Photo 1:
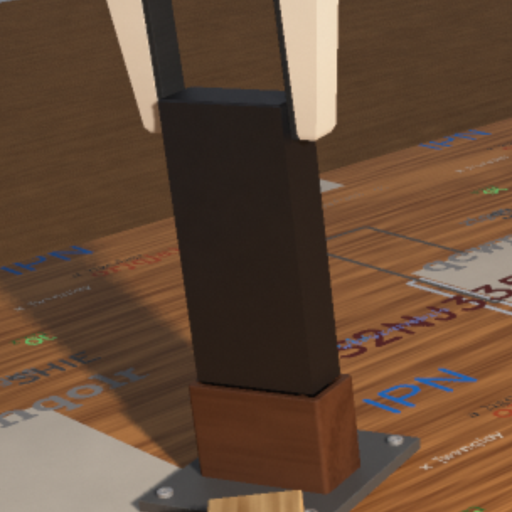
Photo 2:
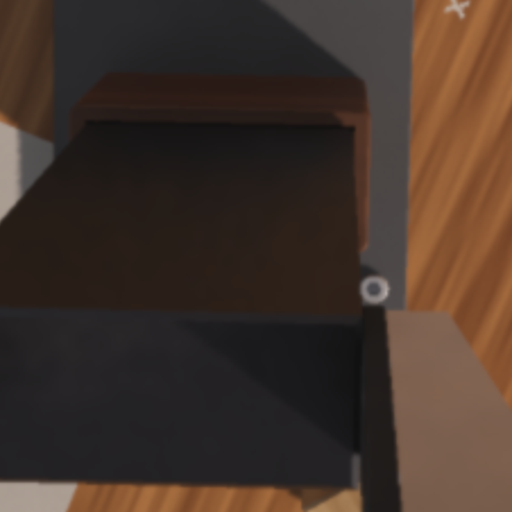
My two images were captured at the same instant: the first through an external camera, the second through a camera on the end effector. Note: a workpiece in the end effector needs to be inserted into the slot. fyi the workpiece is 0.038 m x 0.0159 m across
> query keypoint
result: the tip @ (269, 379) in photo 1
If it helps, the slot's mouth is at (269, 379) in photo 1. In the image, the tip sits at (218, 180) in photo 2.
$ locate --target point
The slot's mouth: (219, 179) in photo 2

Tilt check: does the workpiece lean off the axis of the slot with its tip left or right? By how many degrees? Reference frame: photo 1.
0 deg
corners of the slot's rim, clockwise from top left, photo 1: (196, 383), (227, 362), (342, 376), (314, 397)
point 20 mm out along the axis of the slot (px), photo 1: (261, 314)
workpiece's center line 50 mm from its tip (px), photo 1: (248, 210)
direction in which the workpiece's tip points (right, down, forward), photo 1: [0.05, 0.91, 0.41]
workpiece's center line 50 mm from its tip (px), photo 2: (181, 288)
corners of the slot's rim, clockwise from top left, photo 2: (84, 119), (355, 125), (352, 238), (84, 232)
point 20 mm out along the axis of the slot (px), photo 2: (206, 215)
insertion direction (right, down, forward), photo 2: [0.01, -0.12, 0.99]
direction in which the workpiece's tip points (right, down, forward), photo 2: [0.01, -0.12, 0.99]
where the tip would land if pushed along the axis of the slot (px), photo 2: (218, 180)
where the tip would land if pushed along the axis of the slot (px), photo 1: (269, 380)
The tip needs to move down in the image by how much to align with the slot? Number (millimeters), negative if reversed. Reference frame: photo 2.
0
